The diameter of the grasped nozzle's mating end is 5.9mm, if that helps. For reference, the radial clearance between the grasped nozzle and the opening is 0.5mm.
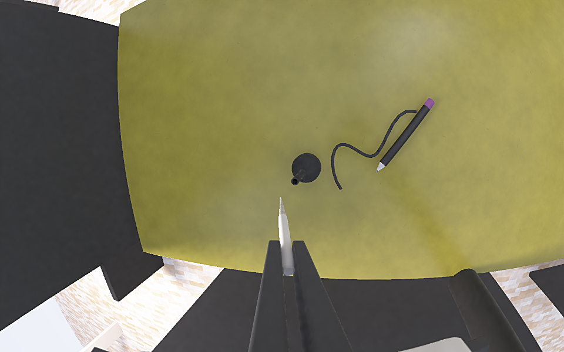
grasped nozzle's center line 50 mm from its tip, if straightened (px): (264, 215)
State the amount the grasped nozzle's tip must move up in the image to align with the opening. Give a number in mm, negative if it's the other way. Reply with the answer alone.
-0.7
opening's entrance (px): (294, 181)
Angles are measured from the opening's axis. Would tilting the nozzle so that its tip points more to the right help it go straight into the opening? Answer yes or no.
yes
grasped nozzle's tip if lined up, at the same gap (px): (280, 198)
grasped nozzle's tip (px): (280, 197)
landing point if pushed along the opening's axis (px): (294, 180)
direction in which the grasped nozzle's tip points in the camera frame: [-0.04, -0.21, 0.98]
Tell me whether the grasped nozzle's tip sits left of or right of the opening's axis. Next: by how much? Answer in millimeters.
right, 0.1 mm
